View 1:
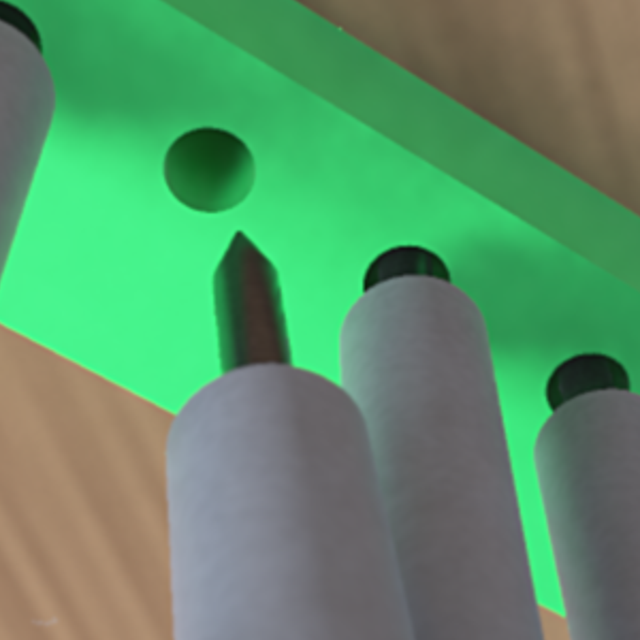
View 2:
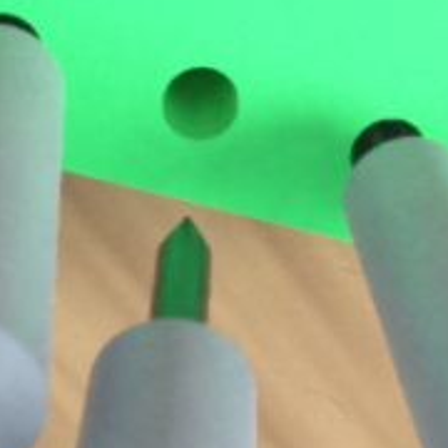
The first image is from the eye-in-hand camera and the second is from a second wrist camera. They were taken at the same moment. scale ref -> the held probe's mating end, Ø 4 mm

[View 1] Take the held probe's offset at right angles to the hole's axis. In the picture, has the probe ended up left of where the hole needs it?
No

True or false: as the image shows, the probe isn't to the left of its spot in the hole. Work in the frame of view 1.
True

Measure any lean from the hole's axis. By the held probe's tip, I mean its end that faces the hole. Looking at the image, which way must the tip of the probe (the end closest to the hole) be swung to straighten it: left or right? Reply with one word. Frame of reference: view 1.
right

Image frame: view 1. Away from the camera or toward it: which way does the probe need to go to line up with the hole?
away

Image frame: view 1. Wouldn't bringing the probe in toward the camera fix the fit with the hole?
No

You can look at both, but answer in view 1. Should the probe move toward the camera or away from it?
away
